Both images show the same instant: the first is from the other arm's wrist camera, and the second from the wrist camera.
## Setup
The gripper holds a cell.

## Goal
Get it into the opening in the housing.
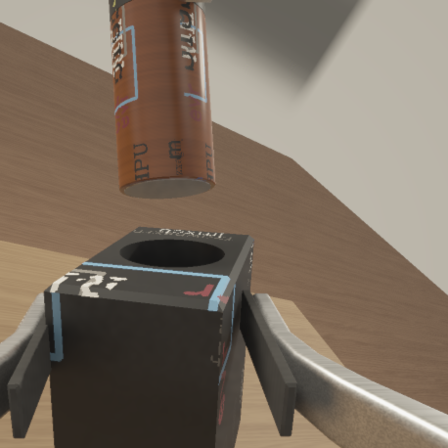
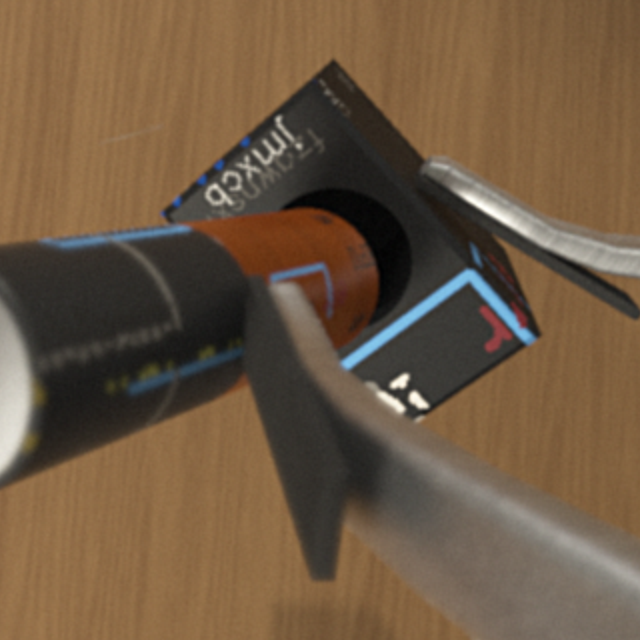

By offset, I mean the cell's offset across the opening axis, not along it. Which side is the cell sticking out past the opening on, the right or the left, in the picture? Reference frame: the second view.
left

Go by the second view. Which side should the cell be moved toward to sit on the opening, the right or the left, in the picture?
right

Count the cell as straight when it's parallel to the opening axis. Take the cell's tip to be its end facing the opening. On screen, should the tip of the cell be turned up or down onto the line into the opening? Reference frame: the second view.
up

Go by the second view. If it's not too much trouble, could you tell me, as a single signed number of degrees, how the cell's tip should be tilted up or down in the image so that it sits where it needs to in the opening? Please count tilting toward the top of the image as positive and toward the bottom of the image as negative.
+7°

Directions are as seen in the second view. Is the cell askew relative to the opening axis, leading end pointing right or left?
Right
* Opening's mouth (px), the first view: (172, 252)
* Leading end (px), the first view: (167, 190)
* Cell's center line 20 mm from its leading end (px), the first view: (161, 86)
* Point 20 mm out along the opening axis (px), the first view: (174, 145)
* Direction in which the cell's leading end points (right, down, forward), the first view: [0.06, 1.00, -0.03]
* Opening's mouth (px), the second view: (333, 261)
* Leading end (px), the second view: (308, 281)
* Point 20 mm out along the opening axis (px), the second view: (323, 303)
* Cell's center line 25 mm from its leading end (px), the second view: (210, 306)
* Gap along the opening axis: 12 mm
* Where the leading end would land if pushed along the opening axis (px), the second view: (315, 258)
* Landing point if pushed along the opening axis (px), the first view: (166, 248)

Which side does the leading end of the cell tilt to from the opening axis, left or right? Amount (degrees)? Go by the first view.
4 degrees right

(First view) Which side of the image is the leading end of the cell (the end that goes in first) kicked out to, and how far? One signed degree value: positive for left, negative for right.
-4°

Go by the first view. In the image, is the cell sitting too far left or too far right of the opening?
Left

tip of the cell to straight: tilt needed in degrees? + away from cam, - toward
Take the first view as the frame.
+20°

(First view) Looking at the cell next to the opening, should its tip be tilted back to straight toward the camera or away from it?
Its tip should be tilted back away from the camera.
